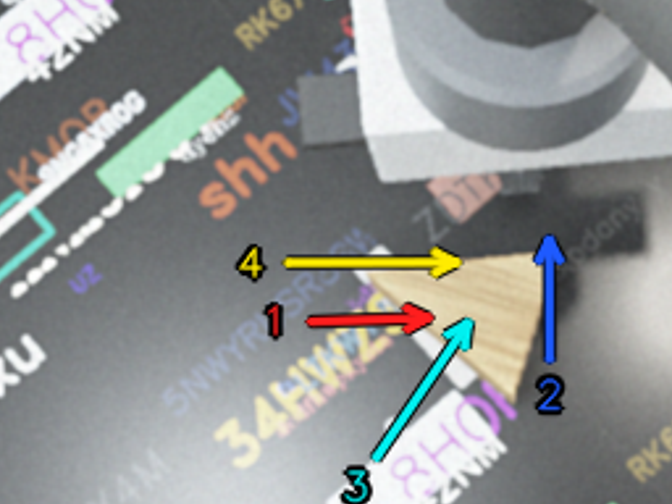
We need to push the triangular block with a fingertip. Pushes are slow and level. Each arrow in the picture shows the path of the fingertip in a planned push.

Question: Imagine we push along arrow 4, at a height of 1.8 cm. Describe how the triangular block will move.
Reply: It slides along with almost no turn.
